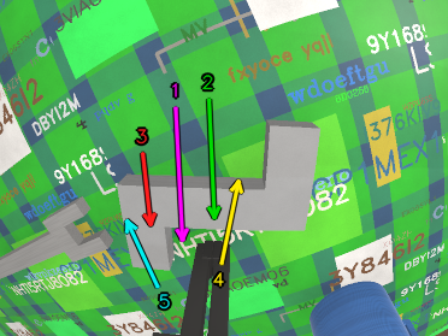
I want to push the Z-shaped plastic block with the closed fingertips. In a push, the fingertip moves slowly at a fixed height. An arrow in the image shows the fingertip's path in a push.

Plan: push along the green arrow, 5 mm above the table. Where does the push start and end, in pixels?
From (209, 99) to (214, 217)

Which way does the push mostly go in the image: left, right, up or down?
down

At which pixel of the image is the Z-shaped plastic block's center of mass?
(213, 202)

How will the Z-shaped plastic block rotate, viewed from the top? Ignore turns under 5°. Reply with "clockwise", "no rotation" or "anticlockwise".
no rotation
